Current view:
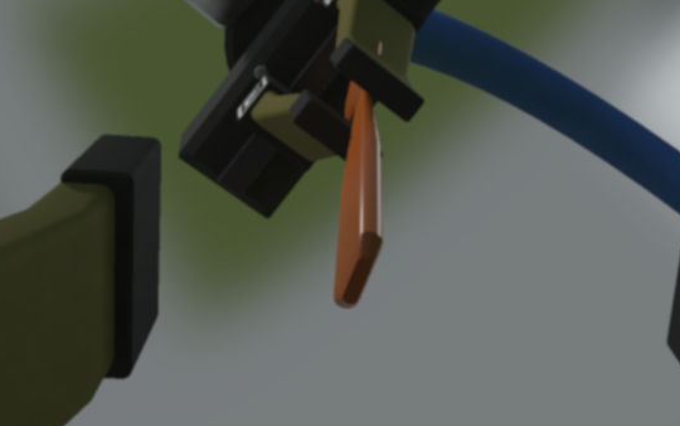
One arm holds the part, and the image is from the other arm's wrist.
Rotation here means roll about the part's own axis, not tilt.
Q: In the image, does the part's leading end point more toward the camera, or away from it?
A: Toward
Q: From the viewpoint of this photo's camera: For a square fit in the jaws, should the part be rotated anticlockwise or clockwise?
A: Clockwise
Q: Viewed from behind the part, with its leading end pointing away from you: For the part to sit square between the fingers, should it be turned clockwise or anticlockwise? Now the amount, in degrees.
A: 18° anticlockwise
